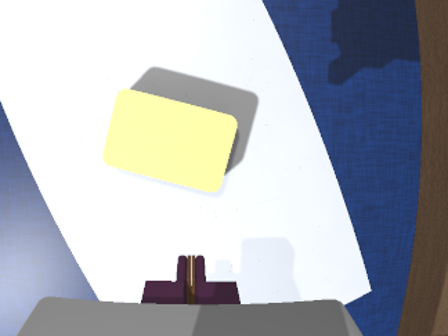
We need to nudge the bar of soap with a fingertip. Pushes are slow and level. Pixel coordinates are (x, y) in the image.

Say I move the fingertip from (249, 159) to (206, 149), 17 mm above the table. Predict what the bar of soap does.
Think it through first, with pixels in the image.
In the image, it goes mostly left.
The center of mass is at (169, 139).
The push's line passes through the center of mass.
Pushing left, through the center of mass, slides it with almost no turn.
Answer: It slides along with almost no turn.
